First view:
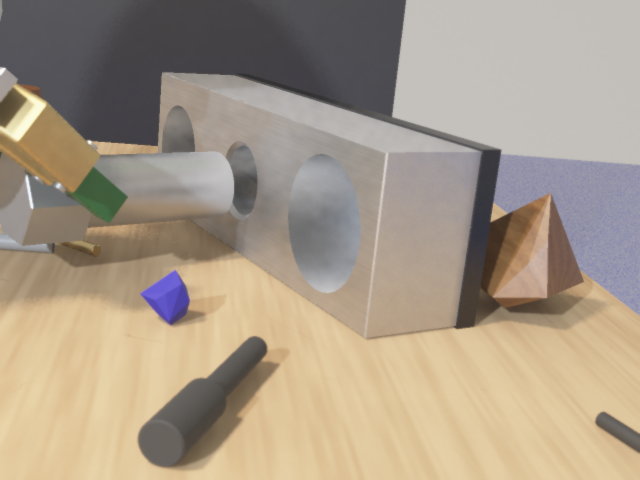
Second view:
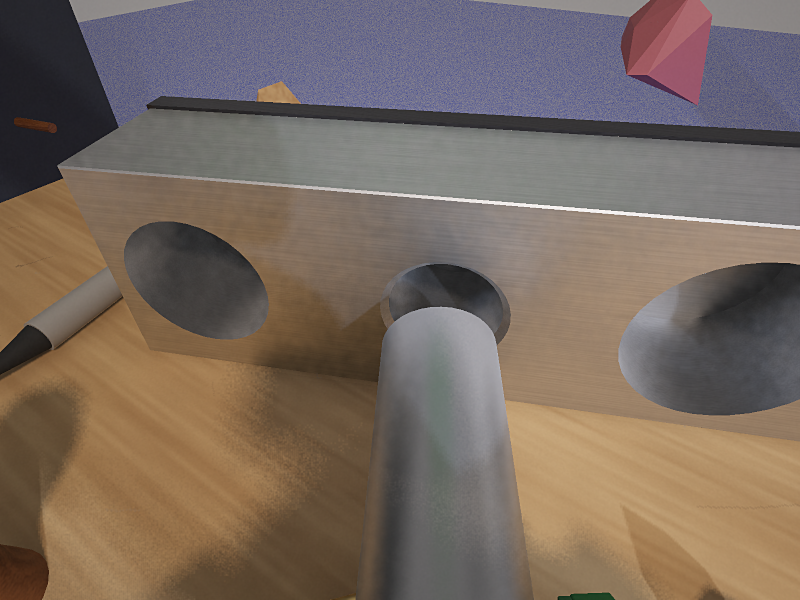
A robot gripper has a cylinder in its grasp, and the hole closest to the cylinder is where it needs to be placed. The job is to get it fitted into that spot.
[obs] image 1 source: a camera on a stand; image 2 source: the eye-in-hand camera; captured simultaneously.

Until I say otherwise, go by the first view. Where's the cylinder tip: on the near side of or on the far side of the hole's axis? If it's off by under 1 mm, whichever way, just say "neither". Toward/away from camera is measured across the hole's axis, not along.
neither
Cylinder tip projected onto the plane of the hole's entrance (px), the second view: (443,319)
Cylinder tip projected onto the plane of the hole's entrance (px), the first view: (239,183)
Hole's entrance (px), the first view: (239,180)
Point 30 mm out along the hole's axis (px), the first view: (175,182)
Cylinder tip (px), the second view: (438,349)
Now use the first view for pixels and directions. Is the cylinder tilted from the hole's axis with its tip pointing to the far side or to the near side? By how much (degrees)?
Far side, 8 deg
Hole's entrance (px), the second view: (443,315)
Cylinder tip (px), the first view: (215,184)
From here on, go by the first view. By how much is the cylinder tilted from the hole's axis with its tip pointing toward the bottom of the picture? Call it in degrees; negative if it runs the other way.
-1
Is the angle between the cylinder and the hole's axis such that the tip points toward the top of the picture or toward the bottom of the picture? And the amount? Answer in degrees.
Up, 1 deg
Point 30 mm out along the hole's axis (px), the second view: (428,405)
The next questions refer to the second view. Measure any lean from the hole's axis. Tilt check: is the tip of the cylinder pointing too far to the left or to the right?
left
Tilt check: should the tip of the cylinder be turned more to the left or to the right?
right
